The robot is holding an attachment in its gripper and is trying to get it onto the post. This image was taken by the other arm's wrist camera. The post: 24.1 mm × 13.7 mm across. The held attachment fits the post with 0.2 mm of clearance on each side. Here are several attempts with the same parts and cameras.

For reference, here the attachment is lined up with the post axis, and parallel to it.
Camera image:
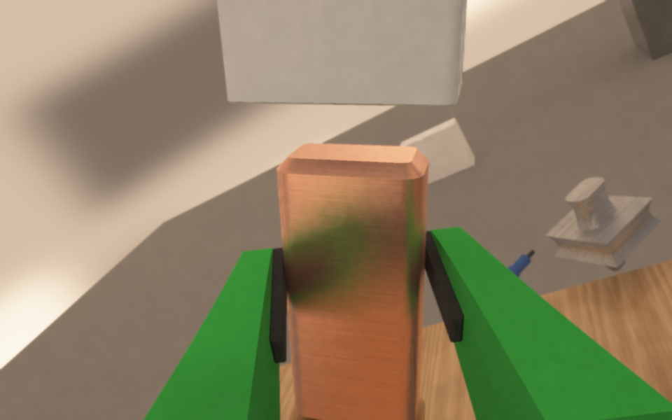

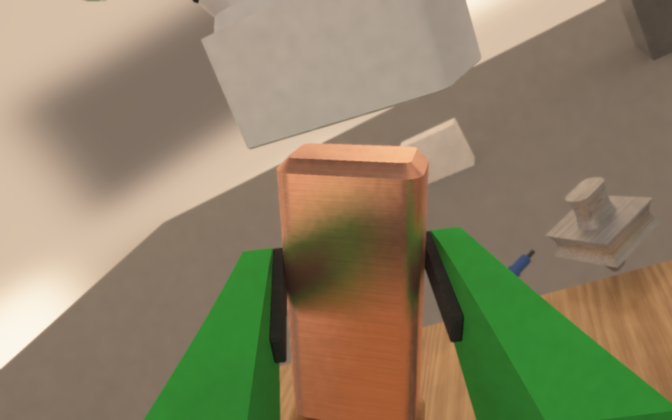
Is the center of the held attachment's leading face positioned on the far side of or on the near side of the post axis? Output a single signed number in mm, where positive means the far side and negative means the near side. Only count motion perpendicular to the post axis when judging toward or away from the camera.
-2

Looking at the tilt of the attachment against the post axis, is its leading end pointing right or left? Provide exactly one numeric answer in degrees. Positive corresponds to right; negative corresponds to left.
19

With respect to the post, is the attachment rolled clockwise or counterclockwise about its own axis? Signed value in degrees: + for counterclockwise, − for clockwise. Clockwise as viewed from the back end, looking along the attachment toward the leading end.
-11

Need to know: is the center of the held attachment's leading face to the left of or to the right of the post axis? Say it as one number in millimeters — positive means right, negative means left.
2

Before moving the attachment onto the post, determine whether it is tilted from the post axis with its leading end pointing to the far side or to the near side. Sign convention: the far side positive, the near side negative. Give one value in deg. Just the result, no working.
-4

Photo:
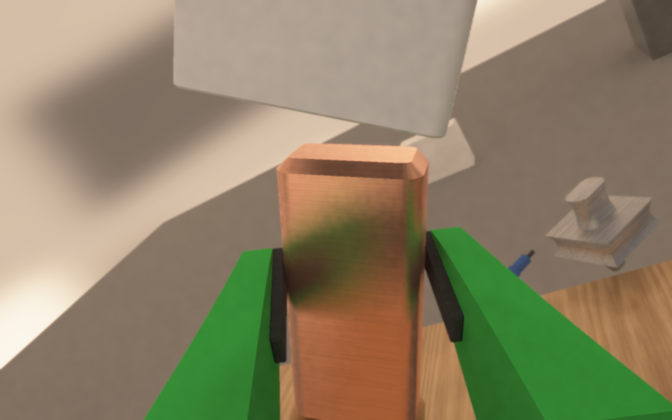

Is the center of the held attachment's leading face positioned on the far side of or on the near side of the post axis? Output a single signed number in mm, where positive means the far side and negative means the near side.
-13

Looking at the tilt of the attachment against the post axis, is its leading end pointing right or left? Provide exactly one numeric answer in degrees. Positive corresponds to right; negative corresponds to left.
-10

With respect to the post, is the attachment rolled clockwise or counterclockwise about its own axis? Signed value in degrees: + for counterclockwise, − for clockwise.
0

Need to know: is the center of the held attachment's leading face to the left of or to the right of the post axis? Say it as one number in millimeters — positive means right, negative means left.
-4

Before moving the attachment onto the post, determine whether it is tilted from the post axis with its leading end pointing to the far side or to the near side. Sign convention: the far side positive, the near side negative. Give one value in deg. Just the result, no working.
1
